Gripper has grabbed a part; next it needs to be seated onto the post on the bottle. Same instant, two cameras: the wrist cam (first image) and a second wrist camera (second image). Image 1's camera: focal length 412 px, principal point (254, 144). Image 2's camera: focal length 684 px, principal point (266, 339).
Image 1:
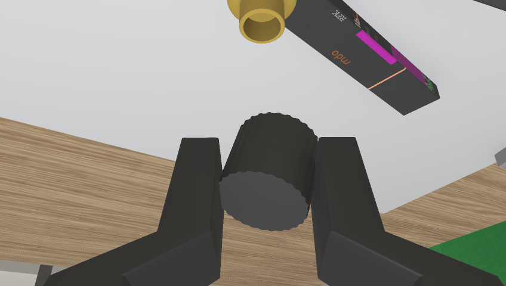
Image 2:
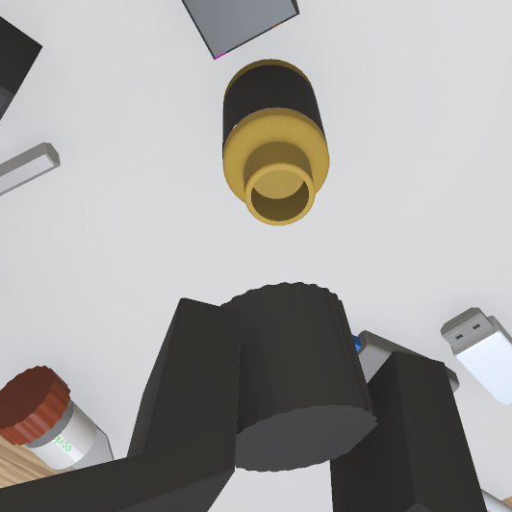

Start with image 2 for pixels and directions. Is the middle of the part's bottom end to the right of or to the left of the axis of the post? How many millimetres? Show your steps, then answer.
Leading end at (274, 325), post at (279, 196)
Gap along the axis ≈ 42.3 mm
Pushed straight on, it lands at (262, 186)
Its miss has a component of 16.1 px left
Scale that way ≈ 4.99 px/mm
Offset = 16.1 / 4.99 = 3.2 mm
Answer: left, 3.2 mm
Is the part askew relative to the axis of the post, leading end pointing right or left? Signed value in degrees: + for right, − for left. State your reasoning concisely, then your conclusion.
Leading end at (274, 325)
10 mm back along its center line: (287, 382)
If it were straight, that would be at (277, 370)
The difference has a component of 8.2 px right
At about 6.94 px/mm, that's 8.2 / 6.94 = 1.2 mm
Its back end leans asin(1.2 / 10) = 7° that way, so its leading end points left
Answer: -7
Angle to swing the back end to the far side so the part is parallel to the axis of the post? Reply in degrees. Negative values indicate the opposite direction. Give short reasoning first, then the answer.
If it were straight, the part would be seen about 41° from end-on
It's seen about 59° from end-on
Its back end leans 59 - 41 = 18° to the far side, so its leading end points to the near side
Answer: -18
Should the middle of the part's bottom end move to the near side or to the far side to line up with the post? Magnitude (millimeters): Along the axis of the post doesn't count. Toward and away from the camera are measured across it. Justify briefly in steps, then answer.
Image 2: leading end at (274, 325), post at (279, 196)
Image 1: leading end at (278, 144), post at (262, 27)
Let g be the gap along the axis, d the offset away from image 2's camera, and s the offset to the right in image 2
s ≈ -3.2 mm
In image 2 it looks 19.1 mm out along the axis: 0.51 g + 0.86 d + 0.02 s = 19.1
In image 1 it looks 29.4 mm out along the axis: 0.68 g - 0.67 d + 0.31 s = 29.4
Solving: g = 42.1 mm, d = -2.7 mm
Answer: far side, 2.7 mm
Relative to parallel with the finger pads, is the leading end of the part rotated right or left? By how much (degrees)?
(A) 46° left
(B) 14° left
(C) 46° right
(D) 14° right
B
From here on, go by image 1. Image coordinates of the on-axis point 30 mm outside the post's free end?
(262, 104)
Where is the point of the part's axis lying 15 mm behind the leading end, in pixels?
(265, 188)
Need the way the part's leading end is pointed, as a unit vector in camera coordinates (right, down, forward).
[0.24, -0.69, 0.68]
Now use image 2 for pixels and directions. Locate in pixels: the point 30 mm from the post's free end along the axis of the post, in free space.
(290, 287)
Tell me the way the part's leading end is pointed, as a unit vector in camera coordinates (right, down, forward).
[-0.19, -0.84, 0.51]
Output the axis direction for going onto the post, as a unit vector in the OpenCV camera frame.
[-0.05, -0.67, 0.74]
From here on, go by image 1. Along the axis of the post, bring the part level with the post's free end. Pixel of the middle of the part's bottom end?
(274, 29)
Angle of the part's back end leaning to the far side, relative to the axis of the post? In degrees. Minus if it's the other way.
-13
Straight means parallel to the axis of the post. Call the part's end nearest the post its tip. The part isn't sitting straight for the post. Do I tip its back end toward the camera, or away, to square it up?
Away
